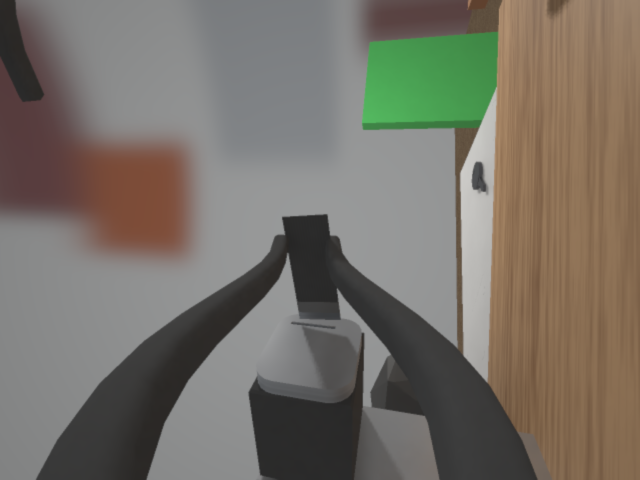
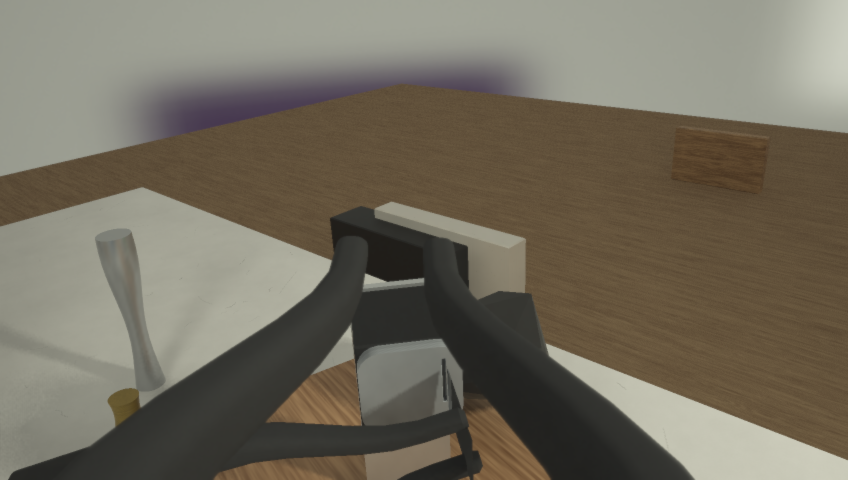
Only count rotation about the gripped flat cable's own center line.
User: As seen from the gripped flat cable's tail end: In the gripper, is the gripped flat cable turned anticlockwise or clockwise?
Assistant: Clockwise

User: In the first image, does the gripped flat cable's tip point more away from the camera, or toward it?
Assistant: Away

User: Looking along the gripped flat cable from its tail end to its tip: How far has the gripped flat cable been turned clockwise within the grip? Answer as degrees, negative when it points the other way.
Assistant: 15
